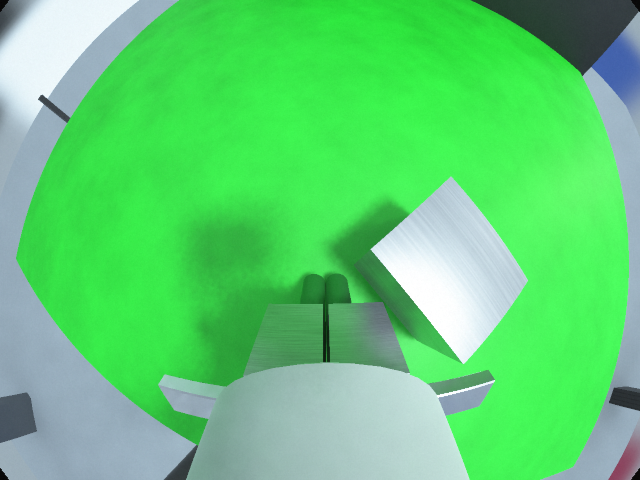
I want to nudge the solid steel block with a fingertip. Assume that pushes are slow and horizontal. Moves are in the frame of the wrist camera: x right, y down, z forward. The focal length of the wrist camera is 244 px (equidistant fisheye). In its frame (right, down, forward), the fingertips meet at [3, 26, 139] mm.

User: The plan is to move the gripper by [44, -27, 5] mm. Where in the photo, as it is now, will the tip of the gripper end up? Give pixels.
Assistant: [398, 238]

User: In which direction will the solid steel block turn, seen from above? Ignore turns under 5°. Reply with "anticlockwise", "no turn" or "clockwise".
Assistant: clockwise
